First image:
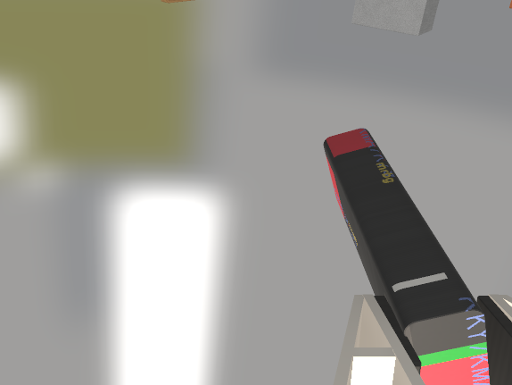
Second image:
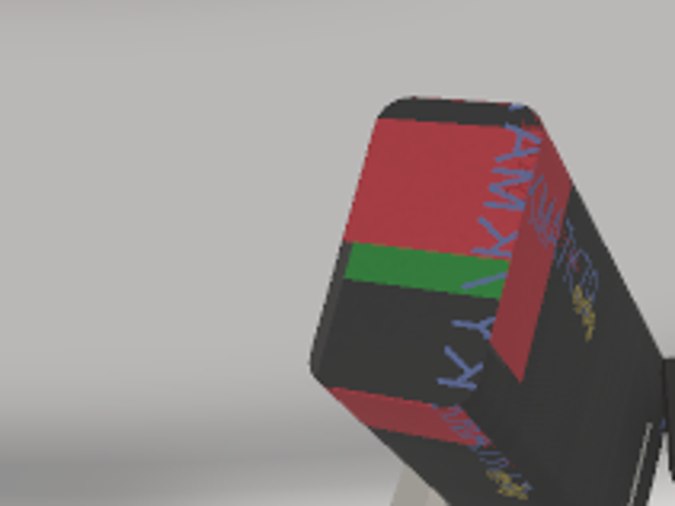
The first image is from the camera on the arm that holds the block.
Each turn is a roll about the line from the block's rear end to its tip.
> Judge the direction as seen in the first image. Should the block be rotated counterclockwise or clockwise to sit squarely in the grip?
clockwise
